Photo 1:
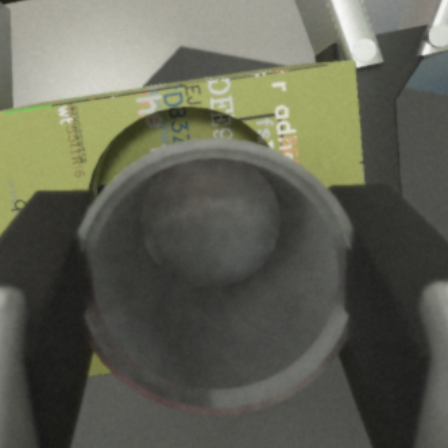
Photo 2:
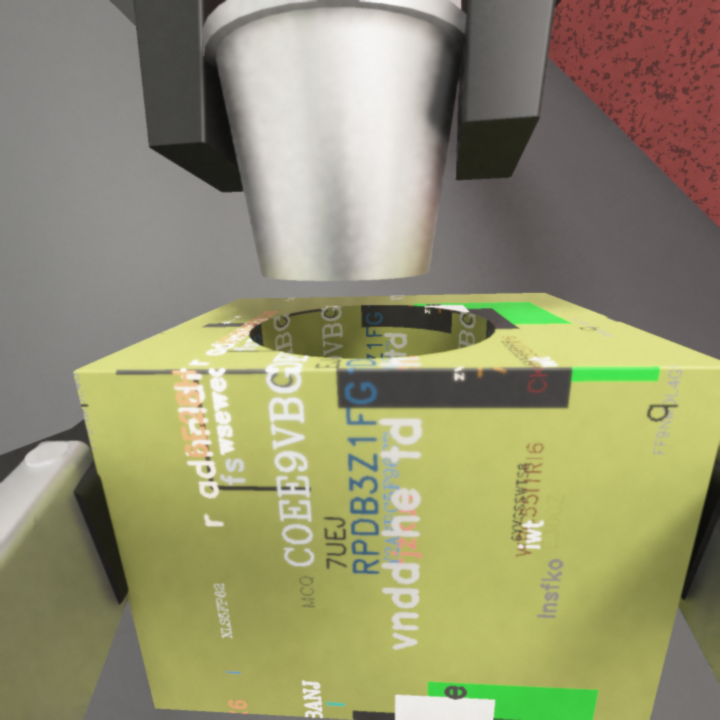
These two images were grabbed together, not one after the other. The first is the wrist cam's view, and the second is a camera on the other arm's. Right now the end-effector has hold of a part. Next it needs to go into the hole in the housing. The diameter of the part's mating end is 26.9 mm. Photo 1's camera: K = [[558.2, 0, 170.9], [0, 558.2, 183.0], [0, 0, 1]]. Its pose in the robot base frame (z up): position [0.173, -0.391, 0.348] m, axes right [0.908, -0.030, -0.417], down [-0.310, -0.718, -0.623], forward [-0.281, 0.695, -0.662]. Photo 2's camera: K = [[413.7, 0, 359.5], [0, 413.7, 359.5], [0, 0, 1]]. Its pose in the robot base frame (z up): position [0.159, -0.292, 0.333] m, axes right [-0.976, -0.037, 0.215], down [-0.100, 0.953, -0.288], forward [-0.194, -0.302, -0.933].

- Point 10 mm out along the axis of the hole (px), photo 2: (369, 263)
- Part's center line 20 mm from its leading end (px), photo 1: (212, 257)
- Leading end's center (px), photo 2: (345, 272)

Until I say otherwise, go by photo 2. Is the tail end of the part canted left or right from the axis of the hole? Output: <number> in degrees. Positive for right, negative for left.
1
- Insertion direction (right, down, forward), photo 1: [0.04, -0.20, 0.98]
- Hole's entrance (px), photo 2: (371, 324)
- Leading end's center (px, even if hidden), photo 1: (209, 220)
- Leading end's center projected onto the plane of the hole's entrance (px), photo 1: (208, 208)
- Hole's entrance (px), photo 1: (188, 208)

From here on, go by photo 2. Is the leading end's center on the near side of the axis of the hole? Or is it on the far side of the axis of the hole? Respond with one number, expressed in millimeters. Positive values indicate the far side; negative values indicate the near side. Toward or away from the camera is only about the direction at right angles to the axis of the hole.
0.8

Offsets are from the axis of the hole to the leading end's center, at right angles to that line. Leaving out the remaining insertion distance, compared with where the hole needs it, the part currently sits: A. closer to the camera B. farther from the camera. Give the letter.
B
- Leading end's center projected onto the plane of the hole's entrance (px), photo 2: (347, 324)
